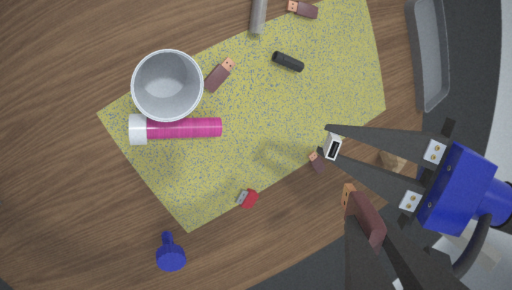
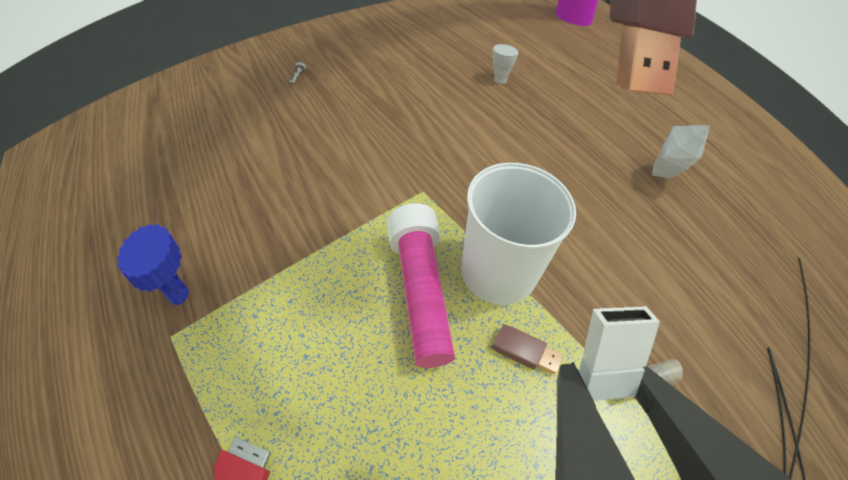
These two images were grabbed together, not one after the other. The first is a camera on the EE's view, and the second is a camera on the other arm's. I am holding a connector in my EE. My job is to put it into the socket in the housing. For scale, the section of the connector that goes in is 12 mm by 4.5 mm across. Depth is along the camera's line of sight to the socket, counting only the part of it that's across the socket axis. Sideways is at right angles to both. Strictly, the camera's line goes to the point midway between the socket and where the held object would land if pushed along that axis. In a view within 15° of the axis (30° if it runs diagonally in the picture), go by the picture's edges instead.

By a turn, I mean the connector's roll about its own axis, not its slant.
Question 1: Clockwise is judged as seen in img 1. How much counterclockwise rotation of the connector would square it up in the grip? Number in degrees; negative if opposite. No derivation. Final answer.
0

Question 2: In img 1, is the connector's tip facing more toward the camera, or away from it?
Away

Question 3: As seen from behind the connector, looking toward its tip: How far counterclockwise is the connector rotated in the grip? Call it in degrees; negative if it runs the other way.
0
